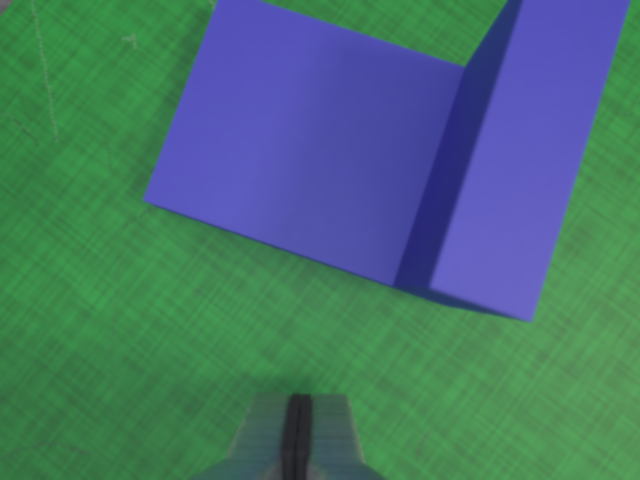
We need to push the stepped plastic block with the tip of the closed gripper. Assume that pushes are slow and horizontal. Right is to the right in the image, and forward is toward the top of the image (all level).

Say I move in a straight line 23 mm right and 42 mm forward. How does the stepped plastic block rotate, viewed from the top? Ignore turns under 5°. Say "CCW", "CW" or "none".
CCW

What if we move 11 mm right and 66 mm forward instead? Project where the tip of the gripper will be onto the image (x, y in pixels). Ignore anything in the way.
(351, 112)
